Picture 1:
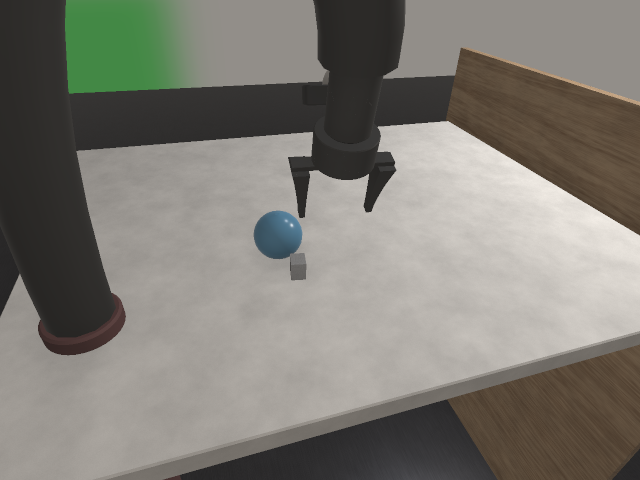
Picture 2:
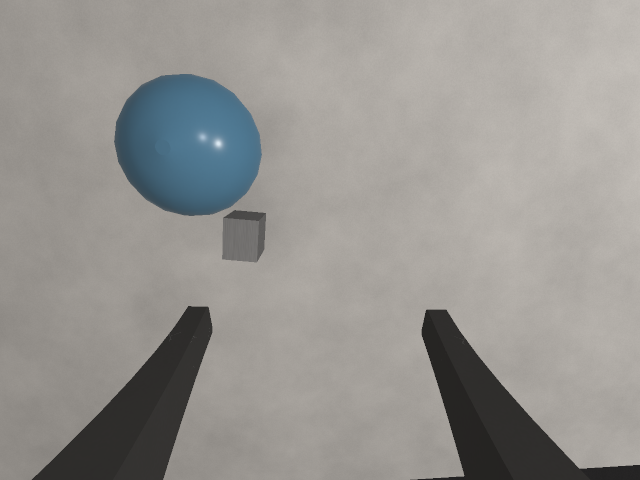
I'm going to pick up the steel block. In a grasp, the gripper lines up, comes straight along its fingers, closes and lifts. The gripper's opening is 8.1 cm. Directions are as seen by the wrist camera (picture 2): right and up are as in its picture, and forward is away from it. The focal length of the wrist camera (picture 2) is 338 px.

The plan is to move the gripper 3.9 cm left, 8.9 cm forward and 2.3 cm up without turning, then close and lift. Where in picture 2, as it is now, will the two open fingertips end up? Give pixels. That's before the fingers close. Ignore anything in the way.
(194, 249) and (320, 251)

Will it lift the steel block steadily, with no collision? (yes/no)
yes
